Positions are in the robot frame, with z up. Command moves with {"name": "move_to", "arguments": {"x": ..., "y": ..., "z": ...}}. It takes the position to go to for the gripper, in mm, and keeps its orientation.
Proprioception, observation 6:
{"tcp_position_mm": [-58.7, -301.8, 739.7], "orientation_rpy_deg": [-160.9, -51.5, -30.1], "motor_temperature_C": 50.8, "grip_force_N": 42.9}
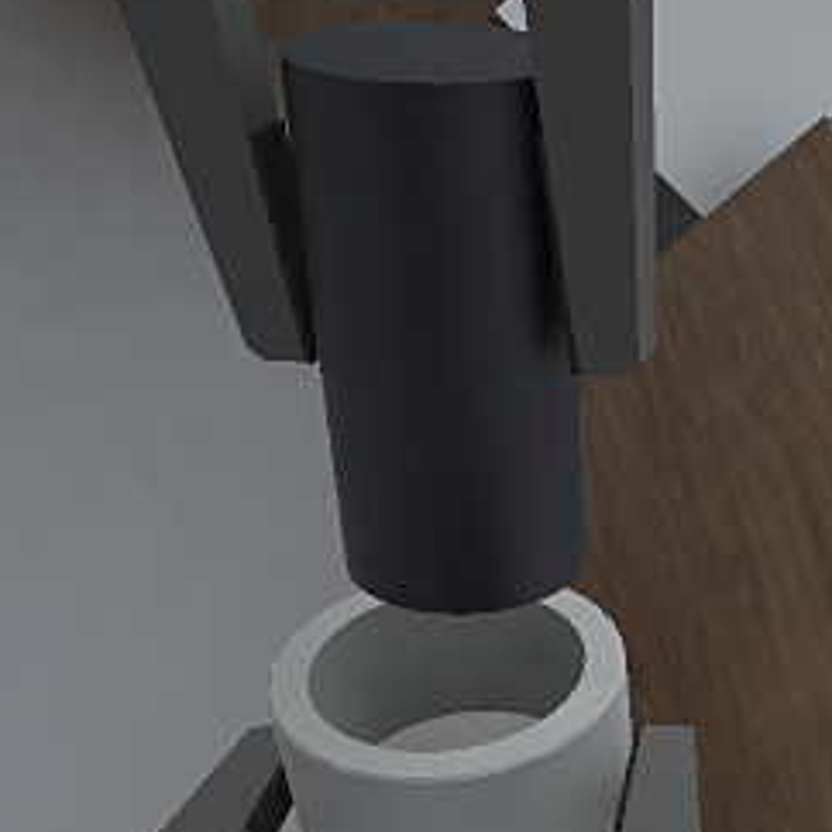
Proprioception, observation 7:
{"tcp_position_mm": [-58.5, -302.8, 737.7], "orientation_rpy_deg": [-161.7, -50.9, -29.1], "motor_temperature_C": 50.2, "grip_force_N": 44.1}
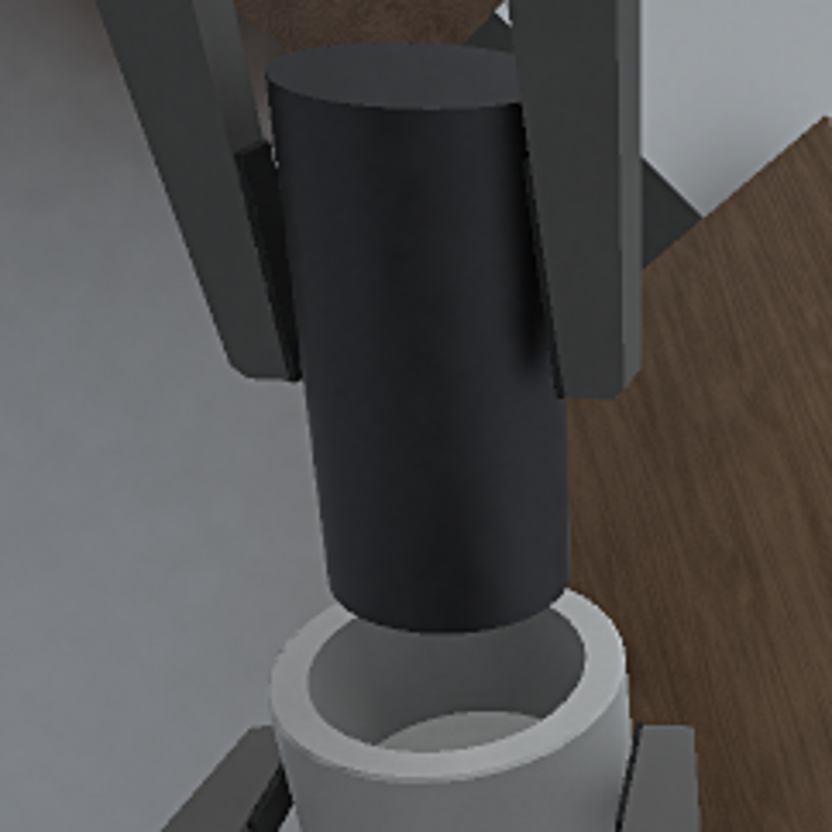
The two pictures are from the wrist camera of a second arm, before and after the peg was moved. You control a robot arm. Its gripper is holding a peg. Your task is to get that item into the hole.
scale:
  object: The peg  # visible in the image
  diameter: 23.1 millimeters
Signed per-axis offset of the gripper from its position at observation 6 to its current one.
[0.2, -1.0, -2.0]

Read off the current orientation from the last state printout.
[-161.7, -50.9, -29.1]
